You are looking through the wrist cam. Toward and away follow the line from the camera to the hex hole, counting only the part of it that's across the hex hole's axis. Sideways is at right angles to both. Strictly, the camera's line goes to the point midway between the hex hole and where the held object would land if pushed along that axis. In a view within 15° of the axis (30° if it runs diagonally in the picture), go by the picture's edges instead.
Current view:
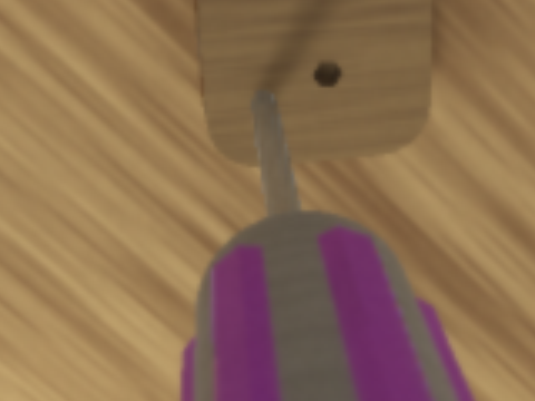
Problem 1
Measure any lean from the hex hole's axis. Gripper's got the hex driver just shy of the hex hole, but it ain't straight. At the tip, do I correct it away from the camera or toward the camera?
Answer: Toward
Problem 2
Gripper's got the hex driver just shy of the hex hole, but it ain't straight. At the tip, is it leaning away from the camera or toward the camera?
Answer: Away
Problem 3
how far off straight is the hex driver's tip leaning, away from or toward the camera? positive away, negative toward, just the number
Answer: +7°
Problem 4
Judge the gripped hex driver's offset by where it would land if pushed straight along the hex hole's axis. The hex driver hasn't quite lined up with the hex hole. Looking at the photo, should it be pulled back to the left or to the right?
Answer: It should be pulled back to the right.
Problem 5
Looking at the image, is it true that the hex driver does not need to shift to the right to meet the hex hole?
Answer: No
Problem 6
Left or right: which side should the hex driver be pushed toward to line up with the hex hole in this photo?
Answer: right
